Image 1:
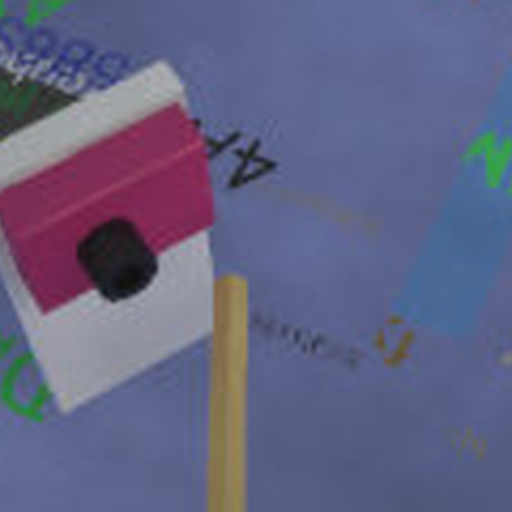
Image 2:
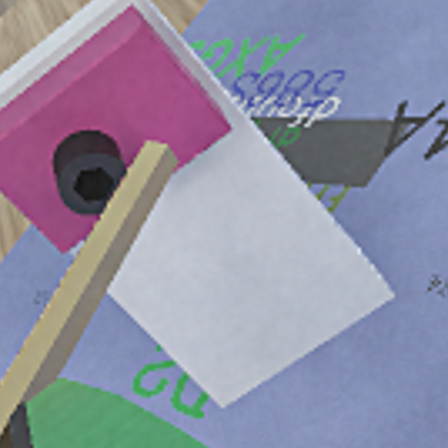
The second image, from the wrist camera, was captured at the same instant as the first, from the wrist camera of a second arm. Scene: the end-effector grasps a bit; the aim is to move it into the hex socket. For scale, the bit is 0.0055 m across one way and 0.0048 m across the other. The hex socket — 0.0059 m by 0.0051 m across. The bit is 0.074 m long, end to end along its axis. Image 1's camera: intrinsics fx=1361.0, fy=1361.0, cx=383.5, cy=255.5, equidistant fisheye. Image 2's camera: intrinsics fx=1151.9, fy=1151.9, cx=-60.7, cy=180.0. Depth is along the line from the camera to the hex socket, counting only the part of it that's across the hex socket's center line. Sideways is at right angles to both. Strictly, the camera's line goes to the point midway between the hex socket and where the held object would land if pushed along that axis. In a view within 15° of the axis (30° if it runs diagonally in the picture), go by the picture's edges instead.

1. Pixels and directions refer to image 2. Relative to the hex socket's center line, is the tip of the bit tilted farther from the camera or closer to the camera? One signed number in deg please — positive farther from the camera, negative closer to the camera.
-4
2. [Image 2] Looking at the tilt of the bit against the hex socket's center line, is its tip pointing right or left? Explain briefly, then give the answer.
Tip at (159,156)
30 mm back along its center line: (65,317)
If it were straight, that would be at (210,283)
The difference has a component of 149.2 px left
At about 9.37 px/mm, that's 149.2 / 9.37 = 15.9 mm
Its rear end leans asin(15.9 / 30) = 32° that way, so its tip points right
=> Right
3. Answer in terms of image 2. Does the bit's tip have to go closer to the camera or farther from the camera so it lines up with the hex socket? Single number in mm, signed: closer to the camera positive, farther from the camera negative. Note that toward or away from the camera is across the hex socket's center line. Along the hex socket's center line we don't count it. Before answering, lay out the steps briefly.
Image 2: tip at (159,156), hex socket at (93,185)
Image 1: tip at (231,284), hex socket at (129,278)
Let g be the gap along the axis, d the offset away from image 2's camera, and s the offset to the right in image 2
s ≈ 9.4 mm
In image 2 it looks -1.4 mm out along the axis: 0.48 g + 0.87 d - 0.05 s = -1.4
In image 1 it looks 8.8 mm out along the axis: 0.85 g + 0.45 d + 0.27 s = 8.8
Solving: g = 11.2 mm, d = -7.3 mm
=> -7.3
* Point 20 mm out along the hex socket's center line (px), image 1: (196,379)
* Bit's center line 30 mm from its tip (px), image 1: (226,463)
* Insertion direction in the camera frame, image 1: [-0.56, -0.70, 0.44]
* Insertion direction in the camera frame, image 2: [-0.01, -0.46, 0.89]
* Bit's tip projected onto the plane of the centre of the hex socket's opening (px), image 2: (144,120)
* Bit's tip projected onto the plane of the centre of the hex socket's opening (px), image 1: (193,230)
